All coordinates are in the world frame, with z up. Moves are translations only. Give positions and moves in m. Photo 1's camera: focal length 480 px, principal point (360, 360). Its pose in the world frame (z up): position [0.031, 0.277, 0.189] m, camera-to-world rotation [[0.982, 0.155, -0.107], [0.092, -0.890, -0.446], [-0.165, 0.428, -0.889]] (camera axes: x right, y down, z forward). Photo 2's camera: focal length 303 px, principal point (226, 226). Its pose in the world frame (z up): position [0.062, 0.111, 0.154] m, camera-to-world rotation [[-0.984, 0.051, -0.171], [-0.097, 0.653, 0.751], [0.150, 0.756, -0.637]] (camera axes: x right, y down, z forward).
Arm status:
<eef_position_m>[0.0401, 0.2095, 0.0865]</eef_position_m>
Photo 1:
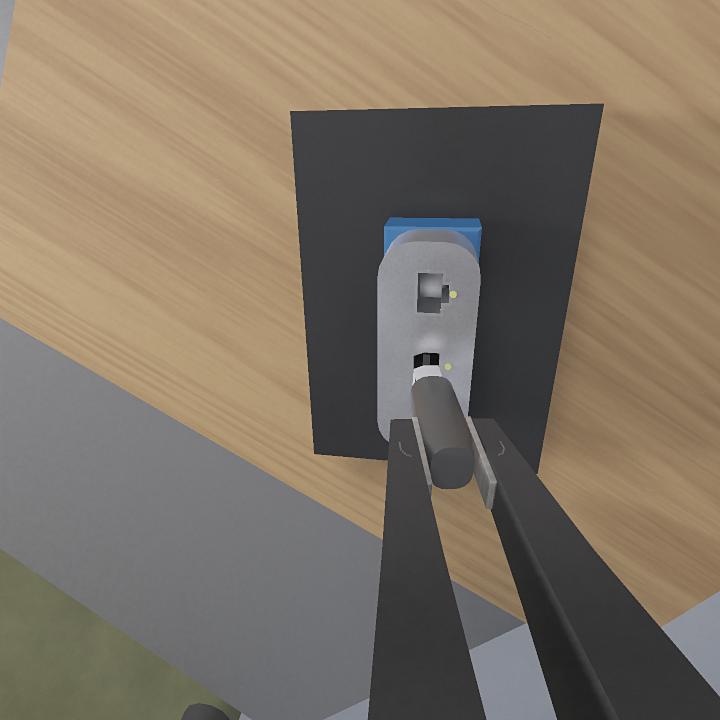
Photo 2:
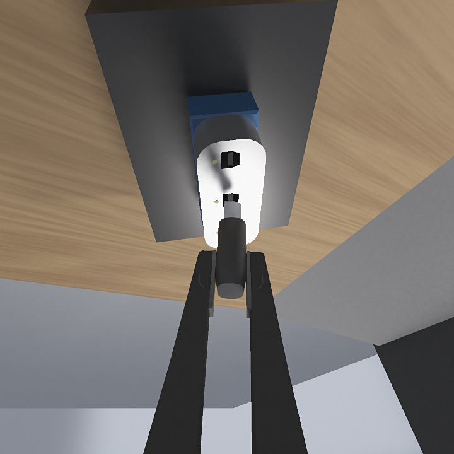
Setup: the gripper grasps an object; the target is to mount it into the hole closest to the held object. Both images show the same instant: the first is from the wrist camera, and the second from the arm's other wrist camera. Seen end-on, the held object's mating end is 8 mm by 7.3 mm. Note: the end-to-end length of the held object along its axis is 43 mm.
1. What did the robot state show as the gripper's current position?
[0.0401, 0.2095, 0.0865]
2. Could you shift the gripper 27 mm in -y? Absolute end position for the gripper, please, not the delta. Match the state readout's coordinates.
[0.0401, 0.1825, 0.0865]
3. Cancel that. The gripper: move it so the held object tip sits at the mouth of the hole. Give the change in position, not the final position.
[-0.0001, 0.0010, -0.0060]
